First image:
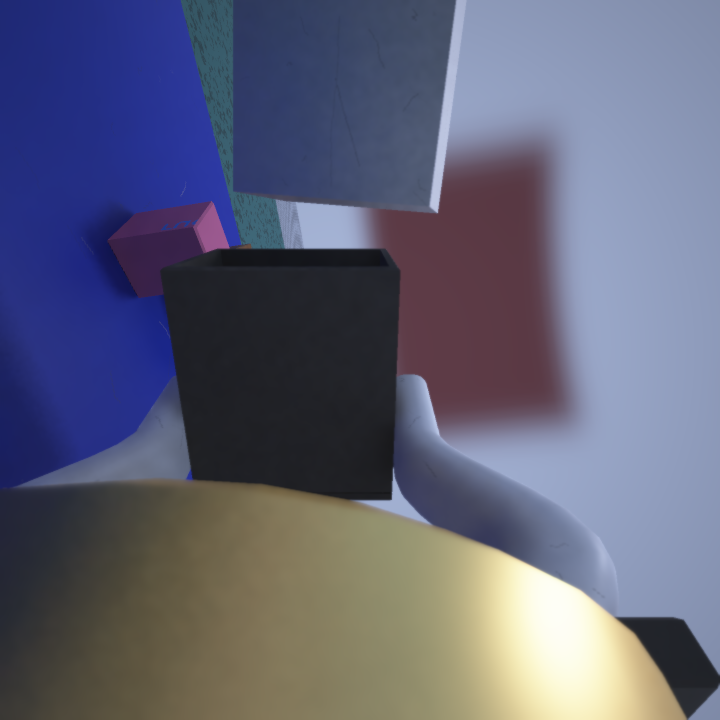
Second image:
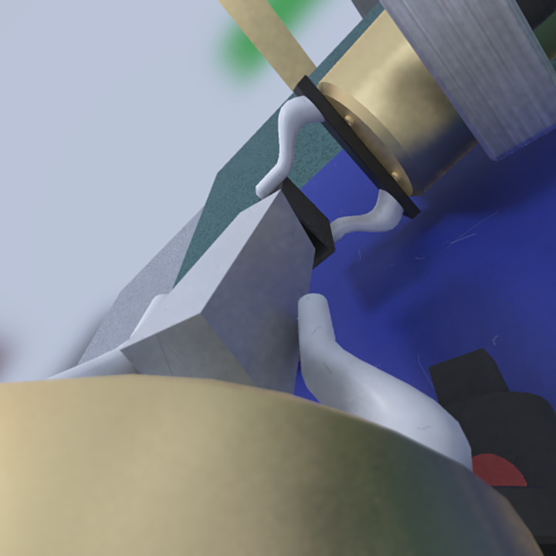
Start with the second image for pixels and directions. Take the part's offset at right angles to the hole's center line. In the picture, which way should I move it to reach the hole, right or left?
right
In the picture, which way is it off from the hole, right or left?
left
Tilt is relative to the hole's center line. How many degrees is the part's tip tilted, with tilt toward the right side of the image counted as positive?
6°
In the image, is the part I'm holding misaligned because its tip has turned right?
Yes
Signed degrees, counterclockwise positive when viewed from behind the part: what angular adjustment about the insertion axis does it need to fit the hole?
+14
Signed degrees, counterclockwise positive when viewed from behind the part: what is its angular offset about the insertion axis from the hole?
-14
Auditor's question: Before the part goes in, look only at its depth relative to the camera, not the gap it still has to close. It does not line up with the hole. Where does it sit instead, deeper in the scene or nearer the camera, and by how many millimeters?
Nearer the camera, 9.5 mm
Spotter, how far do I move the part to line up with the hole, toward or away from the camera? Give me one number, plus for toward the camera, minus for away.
-9.5 mm
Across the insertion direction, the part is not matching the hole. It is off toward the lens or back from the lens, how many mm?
Toward the lens, 9.5 mm.
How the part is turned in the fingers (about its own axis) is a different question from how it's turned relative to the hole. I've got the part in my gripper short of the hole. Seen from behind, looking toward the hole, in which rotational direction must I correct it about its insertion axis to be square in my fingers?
Clockwise
